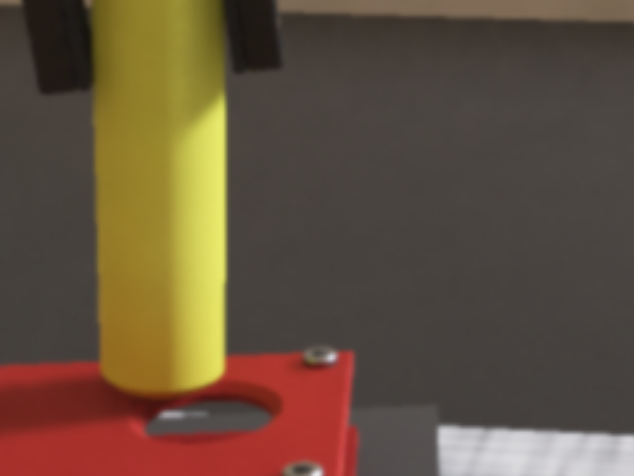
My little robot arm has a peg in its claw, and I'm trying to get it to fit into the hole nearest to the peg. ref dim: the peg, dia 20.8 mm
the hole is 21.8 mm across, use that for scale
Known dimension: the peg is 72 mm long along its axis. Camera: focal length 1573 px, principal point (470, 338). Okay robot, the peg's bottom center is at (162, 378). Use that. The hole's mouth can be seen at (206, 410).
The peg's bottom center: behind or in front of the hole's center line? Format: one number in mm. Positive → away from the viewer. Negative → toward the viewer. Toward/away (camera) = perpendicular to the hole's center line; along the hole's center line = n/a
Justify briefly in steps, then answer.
Bottom at (162, 378), hole at (206, 410)
Gap along the axis ≈ 2.0 mm
Pushed straight in, it lands at (164, 389)
Its miss has a component of 25.9 px away from the viewer
Scale that way ≈ 2.3 px/mm
Offset = 25.9 / 2.3 = 11.3 mm
Final answer: +11.3

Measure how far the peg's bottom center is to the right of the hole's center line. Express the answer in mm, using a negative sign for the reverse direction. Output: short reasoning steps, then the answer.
Bottom at (162, 378), hole at (206, 410)
Gap along the axis ≈ 2.0 mm
Pushed straight in, it lands at (164, 389)
Its miss has a component of 39.8 px to the left
Scale that way ≈ 5.94 px/mm
Offset = 39.8 / 5.94 = 6.7 mm
Final answer: -6.7

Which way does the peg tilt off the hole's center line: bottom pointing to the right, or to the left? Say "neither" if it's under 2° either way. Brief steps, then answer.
Bottom at (162, 378)
50 mm back along its center line: (159, 93)
If it were straight, that would be at (130, 94)
The difference has a component of 28.8 px to the right
At about 6.29 px/mm, that's 28.8 / 6.29 = 4.6 mm
Its top leans asin(4.6 / 50) = 5° that way, so its bottom points to the left
Final answer: left
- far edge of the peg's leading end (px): (161, 360)
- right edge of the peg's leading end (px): (211, 377)
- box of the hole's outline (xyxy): [141, 385, 271, 438]
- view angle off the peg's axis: 67°
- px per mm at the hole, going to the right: 6.0
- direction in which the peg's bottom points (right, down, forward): [-0.06, 0.93, 0.36]
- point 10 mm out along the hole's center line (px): (200, 355)
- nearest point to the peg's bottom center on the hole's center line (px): (205, 399)
